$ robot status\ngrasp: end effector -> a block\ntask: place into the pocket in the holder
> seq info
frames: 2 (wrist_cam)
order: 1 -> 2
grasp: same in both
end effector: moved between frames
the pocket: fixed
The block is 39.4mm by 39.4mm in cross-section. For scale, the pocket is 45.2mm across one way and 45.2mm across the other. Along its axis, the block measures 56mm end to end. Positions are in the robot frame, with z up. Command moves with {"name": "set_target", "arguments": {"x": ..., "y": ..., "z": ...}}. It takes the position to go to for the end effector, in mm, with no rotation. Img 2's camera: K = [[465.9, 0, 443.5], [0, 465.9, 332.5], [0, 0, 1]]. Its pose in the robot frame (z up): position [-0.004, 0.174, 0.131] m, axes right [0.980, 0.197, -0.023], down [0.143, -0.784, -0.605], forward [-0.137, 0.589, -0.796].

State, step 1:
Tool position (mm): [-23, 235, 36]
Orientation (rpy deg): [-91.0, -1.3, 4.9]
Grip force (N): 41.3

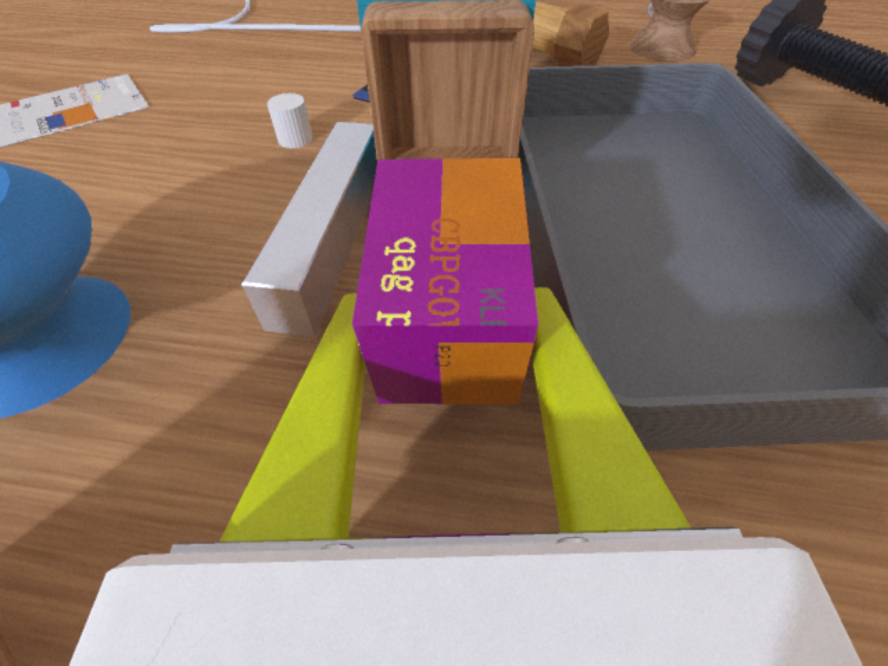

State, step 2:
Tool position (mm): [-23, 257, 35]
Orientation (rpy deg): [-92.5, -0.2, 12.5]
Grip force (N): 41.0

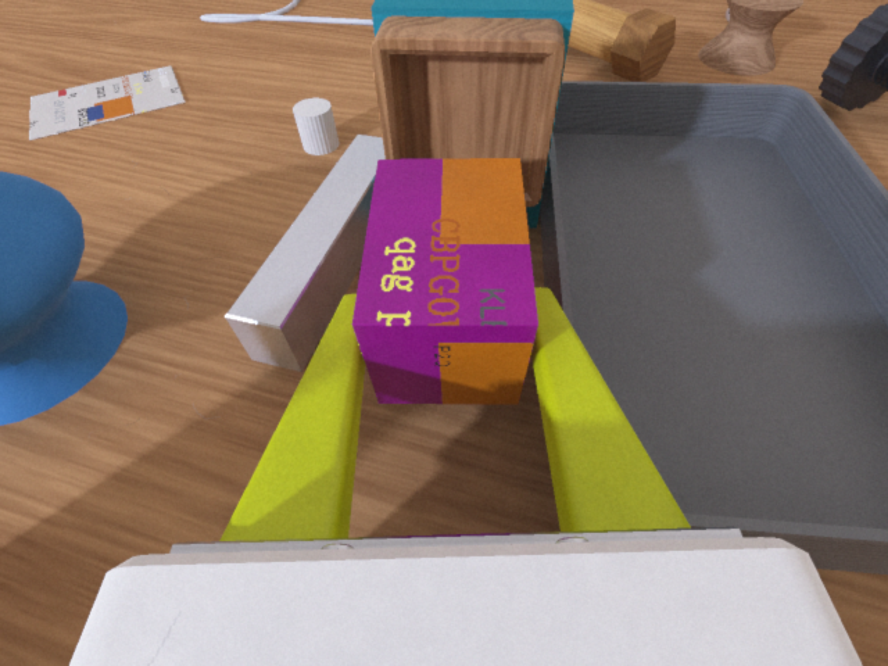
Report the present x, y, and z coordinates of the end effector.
[-23, 257, 35]
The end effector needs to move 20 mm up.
{"name": "set_target", "arguments": {"x": -23, "y": 257, "z": 55}}
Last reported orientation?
[-92.5, -0.2, 12.5]
